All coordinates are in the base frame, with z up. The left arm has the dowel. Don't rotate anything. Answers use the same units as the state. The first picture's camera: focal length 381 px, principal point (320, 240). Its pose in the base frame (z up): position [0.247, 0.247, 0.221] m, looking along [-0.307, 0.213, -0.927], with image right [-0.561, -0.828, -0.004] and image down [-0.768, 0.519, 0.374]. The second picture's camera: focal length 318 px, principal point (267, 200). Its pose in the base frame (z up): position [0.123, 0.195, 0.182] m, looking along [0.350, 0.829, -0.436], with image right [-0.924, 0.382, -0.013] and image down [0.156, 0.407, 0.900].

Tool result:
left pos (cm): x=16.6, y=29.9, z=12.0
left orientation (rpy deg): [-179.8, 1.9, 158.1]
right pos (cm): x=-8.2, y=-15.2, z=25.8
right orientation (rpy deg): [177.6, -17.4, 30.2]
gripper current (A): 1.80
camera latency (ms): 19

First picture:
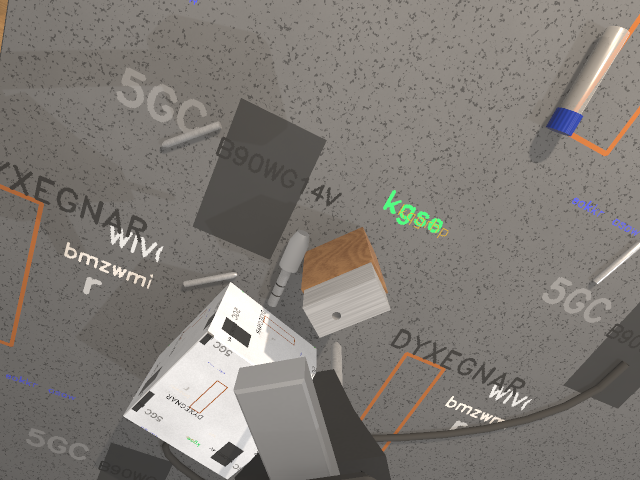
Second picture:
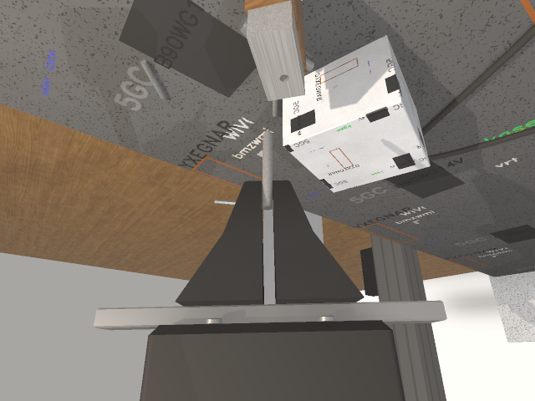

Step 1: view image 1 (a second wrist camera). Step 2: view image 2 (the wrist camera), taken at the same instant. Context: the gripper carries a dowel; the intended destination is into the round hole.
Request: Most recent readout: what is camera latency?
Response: 19 ms
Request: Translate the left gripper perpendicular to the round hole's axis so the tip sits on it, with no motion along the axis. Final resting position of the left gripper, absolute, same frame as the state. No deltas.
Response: x=15.9, y=30.2, z=12.0
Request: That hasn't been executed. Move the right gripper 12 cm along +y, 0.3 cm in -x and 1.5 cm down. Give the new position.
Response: x=-8.5, y=-3.2, z=24.3
